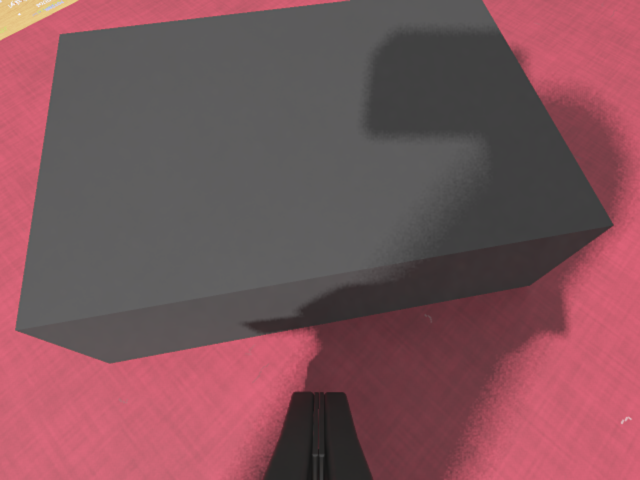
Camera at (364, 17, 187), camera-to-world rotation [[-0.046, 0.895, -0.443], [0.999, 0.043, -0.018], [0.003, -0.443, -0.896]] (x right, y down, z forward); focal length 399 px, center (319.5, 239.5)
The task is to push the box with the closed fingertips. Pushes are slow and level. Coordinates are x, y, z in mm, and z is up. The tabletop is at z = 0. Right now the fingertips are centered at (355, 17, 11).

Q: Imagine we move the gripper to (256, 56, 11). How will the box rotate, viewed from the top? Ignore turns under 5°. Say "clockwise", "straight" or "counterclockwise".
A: counterclockwise

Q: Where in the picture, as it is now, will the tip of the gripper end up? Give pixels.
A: (403, 205)

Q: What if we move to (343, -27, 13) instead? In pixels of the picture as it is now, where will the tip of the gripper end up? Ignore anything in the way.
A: (214, 374)

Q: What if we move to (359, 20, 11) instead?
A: (325, 423)

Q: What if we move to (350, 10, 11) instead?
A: (301, 399)

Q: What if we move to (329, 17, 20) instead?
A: (321, 343)
